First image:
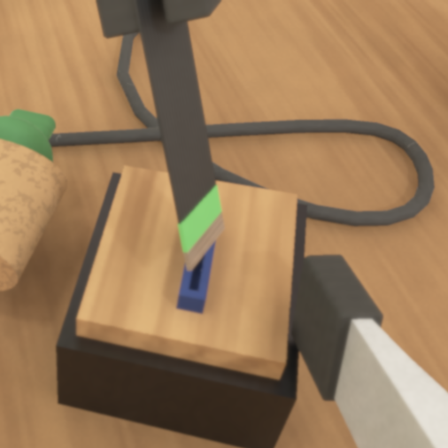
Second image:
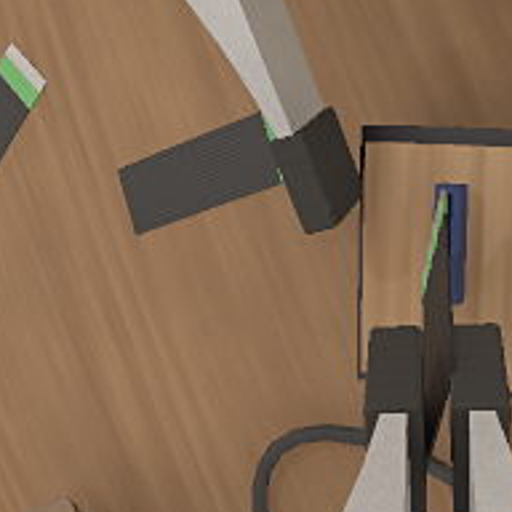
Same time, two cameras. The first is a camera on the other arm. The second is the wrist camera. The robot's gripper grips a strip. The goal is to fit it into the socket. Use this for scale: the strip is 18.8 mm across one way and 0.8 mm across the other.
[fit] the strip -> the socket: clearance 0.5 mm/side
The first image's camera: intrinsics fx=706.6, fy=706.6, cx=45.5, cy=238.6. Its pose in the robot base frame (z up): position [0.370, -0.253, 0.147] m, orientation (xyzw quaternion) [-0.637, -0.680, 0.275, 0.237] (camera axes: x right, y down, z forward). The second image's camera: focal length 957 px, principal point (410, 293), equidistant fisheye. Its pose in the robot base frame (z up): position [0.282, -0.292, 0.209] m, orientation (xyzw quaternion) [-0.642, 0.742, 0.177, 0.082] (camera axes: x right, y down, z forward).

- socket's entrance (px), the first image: (200, 253)
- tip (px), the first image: (206, 248)
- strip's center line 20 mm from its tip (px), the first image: (189, 155)
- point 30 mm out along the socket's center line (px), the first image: (222, 141)
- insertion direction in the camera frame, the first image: [0.03, 0.68, 0.74]
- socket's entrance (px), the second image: (445, 245)
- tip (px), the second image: (433, 234)
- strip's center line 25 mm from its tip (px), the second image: (435, 301)
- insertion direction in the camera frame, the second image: [0.35, -0.16, 0.92]
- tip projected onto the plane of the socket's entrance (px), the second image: (440, 232)
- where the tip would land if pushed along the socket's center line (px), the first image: (203, 263)

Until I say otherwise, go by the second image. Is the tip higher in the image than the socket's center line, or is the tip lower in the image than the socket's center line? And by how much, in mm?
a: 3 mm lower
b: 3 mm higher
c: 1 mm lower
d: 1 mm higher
b

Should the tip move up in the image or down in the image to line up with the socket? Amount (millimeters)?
3 mm down

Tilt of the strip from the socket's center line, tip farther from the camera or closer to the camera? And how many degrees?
12 degrees farther

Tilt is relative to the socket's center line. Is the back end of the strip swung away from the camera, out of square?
No

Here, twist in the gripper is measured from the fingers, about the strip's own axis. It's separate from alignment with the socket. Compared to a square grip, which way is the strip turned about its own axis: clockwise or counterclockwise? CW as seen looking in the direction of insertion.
clockwise

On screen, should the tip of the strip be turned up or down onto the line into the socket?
down

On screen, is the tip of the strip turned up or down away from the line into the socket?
up

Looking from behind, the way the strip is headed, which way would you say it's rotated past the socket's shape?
Clockwise.

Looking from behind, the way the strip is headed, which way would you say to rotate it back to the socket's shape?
Counterclockwise.

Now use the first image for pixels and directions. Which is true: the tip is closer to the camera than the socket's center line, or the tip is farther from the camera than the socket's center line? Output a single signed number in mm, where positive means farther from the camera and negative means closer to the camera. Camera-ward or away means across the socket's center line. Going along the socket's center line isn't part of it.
-2
